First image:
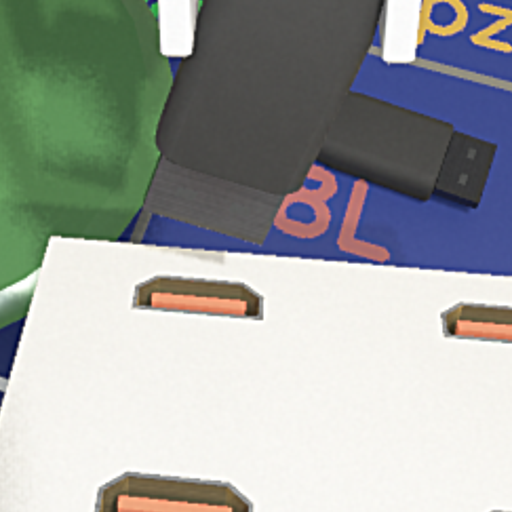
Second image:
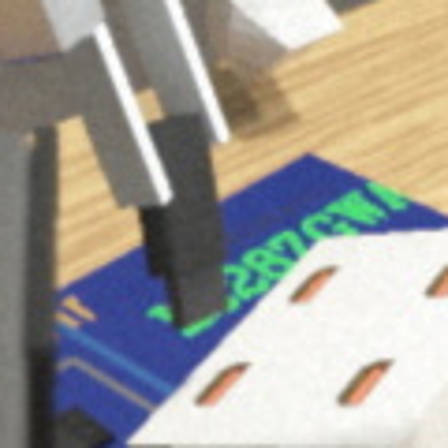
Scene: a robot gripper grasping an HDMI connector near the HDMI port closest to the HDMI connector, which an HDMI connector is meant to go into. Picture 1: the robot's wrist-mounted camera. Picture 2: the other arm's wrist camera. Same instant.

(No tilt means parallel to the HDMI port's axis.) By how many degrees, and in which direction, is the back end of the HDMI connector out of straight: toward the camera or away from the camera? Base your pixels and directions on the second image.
12°, away from the camera
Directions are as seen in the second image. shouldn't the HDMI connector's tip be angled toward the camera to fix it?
no
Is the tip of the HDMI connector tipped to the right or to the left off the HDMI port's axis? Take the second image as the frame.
Left
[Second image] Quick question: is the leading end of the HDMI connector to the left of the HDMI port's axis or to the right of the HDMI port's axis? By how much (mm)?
Right, 0.1 mm
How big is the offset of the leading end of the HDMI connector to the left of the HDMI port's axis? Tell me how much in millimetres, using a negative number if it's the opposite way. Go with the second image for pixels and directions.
-0.1
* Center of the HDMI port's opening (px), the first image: (198, 296)
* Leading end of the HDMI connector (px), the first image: (203, 215)
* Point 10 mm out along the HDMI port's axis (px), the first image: (201, 233)
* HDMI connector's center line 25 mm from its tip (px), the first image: (278, 38)
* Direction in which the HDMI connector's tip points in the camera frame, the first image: [-0.28, 0.77, 0.58]
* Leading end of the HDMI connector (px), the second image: (198, 319)
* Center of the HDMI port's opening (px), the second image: (220, 384)
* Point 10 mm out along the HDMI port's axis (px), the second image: (202, 334)
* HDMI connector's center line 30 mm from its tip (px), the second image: (168, 148)
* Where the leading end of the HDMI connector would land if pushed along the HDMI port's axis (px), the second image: (221, 384)
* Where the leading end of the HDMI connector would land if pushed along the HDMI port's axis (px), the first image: (199, 296)
